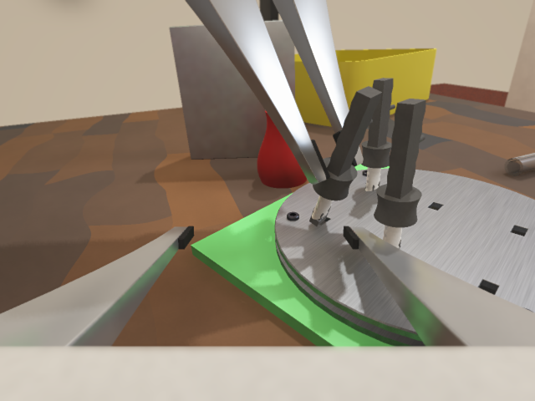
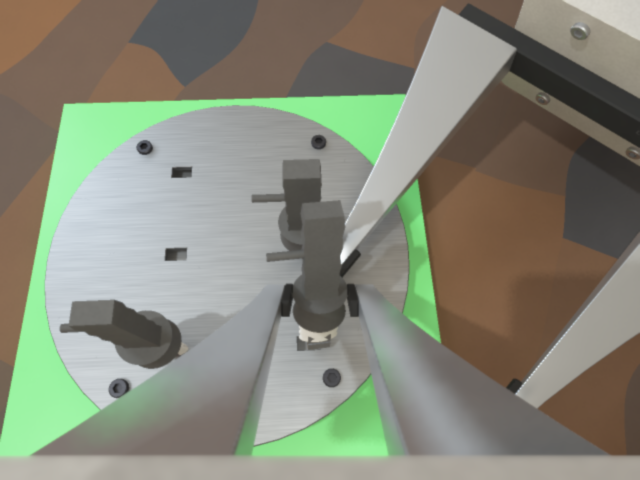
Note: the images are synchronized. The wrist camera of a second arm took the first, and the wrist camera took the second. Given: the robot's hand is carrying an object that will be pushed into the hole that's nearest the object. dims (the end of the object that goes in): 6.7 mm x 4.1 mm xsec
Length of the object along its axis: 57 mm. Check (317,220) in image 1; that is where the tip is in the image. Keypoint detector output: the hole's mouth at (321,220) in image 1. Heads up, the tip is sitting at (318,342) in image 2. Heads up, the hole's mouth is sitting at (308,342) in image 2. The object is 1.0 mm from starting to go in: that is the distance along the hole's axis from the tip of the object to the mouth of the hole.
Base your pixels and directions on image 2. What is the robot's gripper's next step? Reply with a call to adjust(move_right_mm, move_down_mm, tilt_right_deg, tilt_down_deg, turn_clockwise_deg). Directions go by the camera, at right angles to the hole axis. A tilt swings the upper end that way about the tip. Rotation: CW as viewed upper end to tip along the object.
adjust(-2.9, -0.2, 0, 20, 5)

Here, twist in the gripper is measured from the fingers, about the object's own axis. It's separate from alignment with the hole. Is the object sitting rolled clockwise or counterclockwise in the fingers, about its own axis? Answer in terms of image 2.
counterclockwise
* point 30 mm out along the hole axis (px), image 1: (323,153)
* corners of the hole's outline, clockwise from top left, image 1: (312,221), (322,215), (330,218), (321,225)
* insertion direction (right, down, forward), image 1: [0.05, 0.90, 0.44]
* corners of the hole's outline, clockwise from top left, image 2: (296,336), (319,335), (320,349), (297,350)
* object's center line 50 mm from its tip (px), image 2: (322,232)
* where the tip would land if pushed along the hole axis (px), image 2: (317,343)
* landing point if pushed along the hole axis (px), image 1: (317,222)
